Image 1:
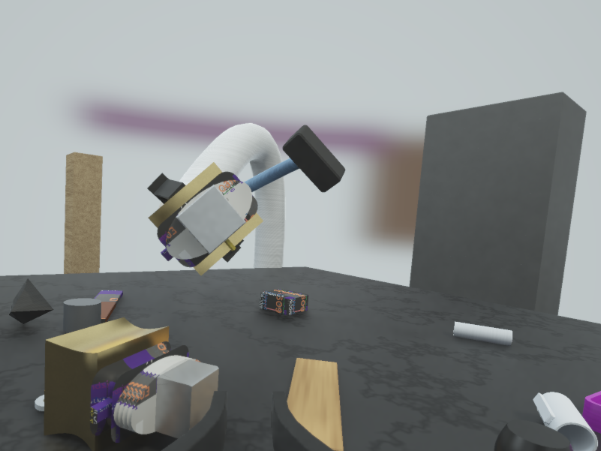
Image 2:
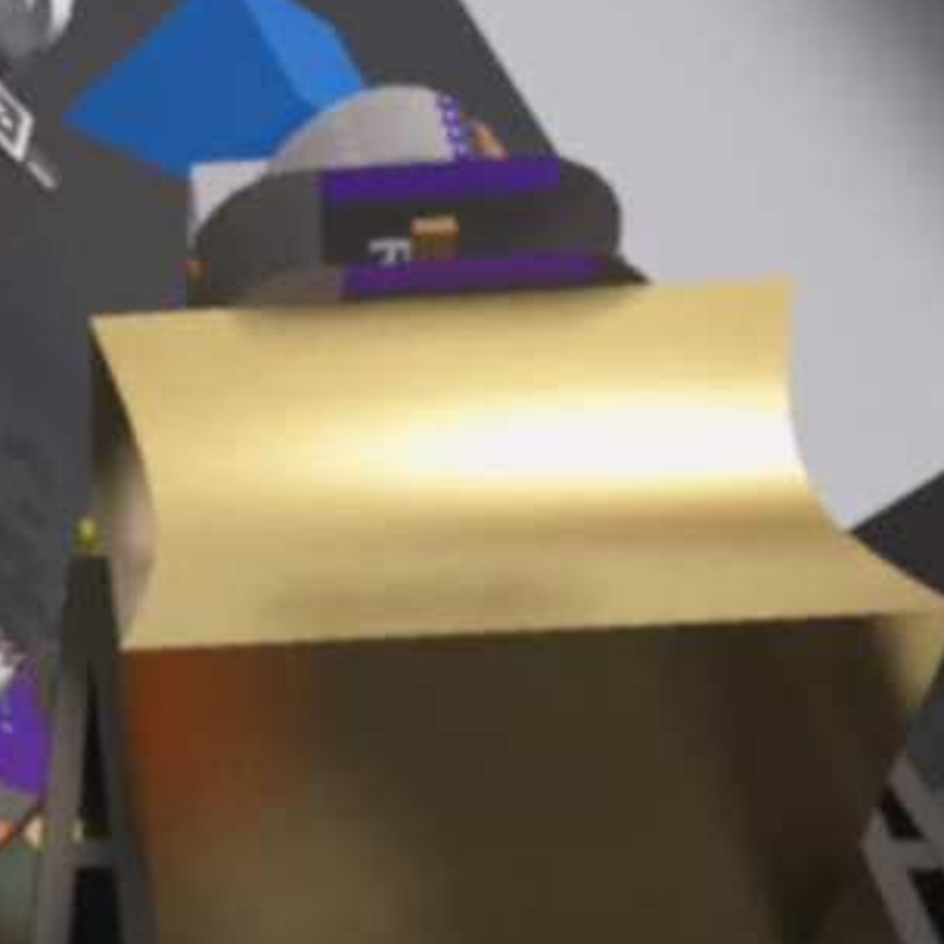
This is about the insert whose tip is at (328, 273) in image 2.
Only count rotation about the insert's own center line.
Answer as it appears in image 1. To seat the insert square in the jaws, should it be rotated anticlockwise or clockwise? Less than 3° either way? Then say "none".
anticlockwise

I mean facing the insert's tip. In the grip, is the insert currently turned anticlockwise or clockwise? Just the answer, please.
clockwise
